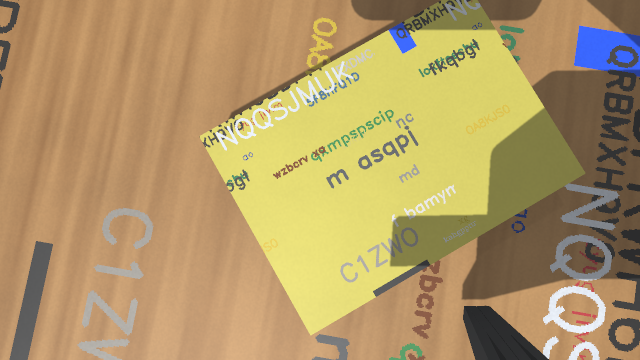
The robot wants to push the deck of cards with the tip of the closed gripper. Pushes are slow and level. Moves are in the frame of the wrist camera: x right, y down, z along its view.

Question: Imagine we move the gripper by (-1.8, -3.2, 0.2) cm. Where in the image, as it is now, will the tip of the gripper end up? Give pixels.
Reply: (411, 199)

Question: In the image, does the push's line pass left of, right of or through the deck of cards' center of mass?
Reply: Through it

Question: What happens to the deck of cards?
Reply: It slides along with almost no turn.
